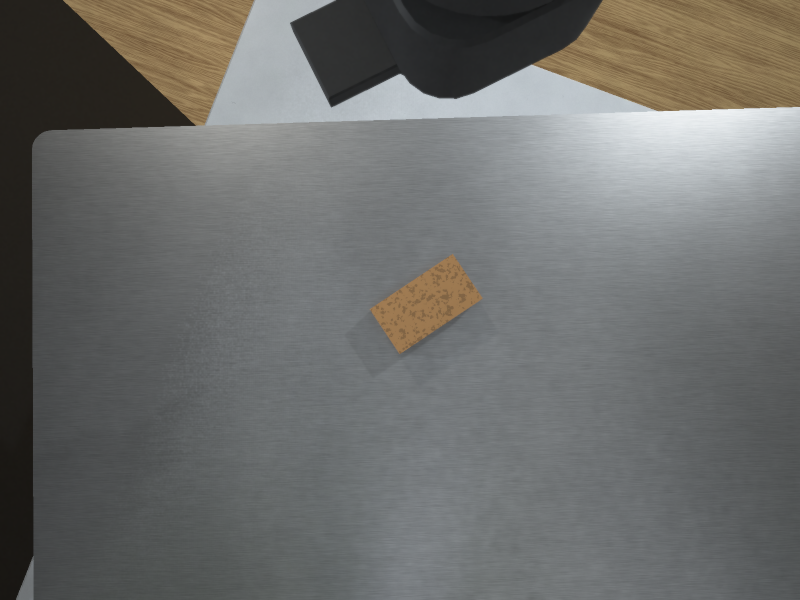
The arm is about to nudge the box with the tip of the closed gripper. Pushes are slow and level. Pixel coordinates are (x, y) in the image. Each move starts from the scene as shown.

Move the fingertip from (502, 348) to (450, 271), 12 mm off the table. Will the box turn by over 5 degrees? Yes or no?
Yes

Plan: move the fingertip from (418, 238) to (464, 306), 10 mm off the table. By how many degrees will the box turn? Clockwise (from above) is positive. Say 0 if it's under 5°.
49

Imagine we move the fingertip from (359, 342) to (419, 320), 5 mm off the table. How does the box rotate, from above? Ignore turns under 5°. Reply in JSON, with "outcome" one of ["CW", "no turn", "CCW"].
{"outcome": "CCW"}

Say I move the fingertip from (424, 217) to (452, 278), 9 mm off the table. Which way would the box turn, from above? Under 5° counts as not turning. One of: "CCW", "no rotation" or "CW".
CW

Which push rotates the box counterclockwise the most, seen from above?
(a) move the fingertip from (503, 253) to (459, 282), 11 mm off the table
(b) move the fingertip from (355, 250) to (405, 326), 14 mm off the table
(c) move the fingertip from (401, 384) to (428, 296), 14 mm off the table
(b)

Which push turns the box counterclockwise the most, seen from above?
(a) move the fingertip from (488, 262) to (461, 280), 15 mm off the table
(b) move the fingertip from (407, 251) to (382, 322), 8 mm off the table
(b)

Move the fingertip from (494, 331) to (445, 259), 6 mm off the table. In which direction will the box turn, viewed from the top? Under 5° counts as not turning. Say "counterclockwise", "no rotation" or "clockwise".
counterclockwise

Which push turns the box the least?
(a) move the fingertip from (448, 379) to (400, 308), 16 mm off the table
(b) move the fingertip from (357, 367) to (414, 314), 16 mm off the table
(b)

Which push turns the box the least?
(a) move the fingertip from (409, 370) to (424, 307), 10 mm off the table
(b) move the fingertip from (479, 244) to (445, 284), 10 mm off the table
(b)
